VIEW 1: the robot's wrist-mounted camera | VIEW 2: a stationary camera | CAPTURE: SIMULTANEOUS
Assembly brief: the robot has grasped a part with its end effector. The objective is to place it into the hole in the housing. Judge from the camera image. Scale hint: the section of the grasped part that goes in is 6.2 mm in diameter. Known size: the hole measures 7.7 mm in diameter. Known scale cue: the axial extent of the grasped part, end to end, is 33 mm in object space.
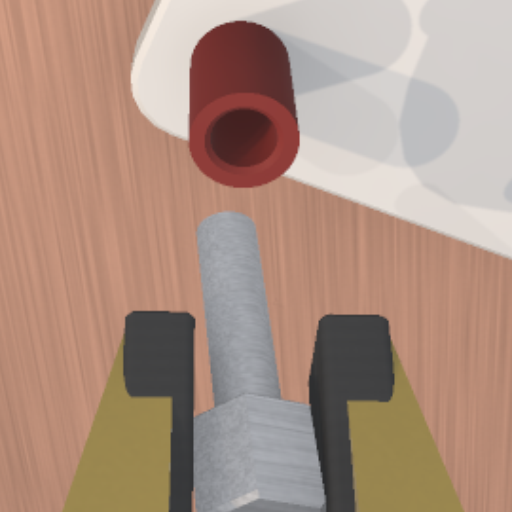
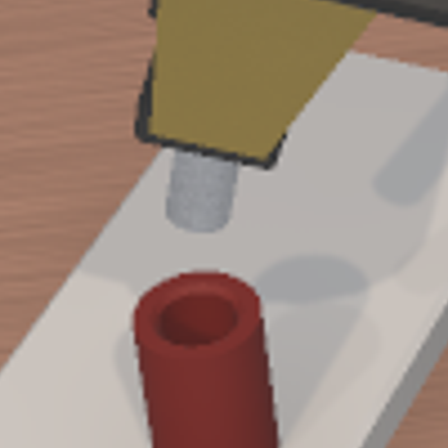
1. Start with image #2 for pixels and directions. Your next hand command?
Swing the part's rear end 14 degrees left and 3 degrees to the near side, pivoting on its tip. Shift the part 1.4 mm left and 2.5 mm to the far side. Then guide it straight in.
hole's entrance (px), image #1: (244, 141)
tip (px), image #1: (226, 231)
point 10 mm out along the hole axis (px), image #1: (246, 189)
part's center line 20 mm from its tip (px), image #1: (247, 395)
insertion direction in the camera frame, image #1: [0.02, -0.50, 0.86]
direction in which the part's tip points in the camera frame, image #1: [-0.06, -0.69, 0.72]
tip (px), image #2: (197, 213)
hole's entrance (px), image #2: (196, 314)
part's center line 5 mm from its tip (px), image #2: (204, 171)
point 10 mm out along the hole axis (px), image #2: (185, 239)
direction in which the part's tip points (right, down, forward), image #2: [-0.25, 0.81, 0.54]
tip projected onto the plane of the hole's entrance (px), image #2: (214, 329)
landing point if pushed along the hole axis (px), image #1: (224, 154)
